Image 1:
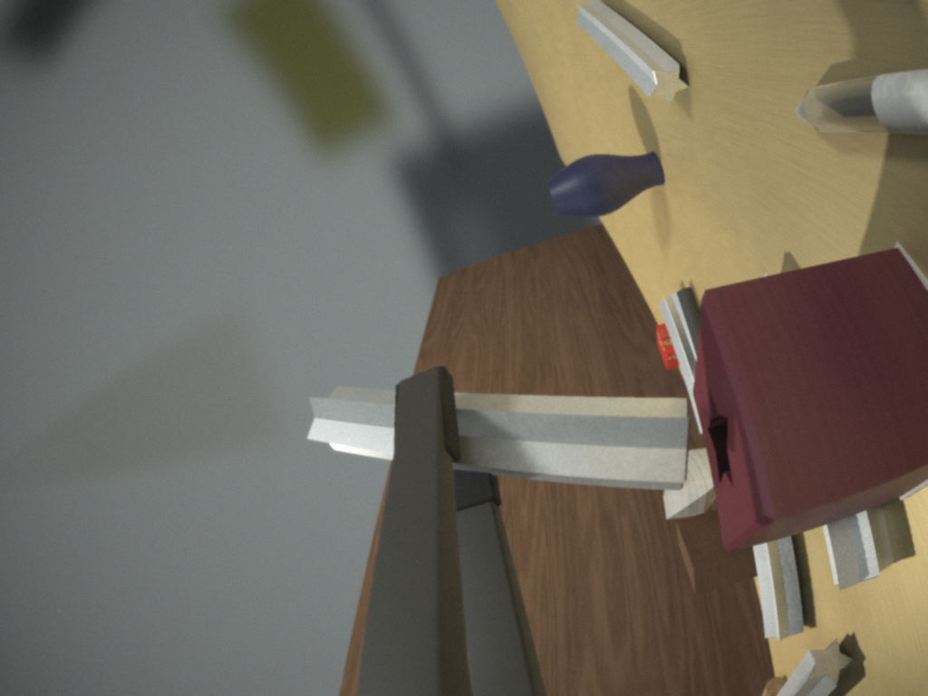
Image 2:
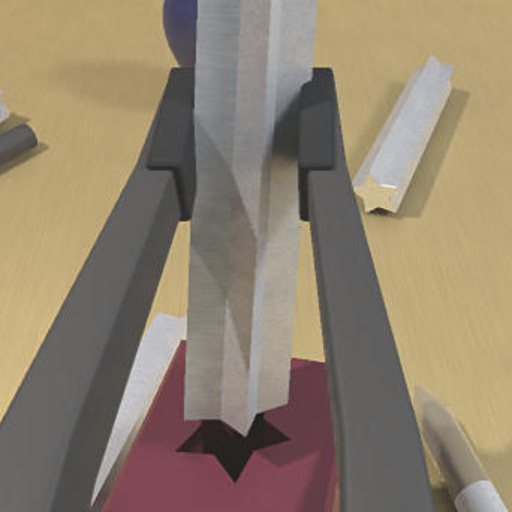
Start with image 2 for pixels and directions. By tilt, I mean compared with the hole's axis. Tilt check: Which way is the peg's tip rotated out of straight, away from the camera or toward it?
The tip is rotated 12.9° toward the camera.
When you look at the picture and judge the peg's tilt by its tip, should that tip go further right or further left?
The tip should go further right.
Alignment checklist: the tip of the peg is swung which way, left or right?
left
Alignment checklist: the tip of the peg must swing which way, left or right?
right
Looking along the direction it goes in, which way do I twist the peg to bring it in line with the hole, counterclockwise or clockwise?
Twist it 10.2° clockwise.
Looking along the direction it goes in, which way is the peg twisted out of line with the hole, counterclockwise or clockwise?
It's twisted 10.2° counterclockwise out of line.
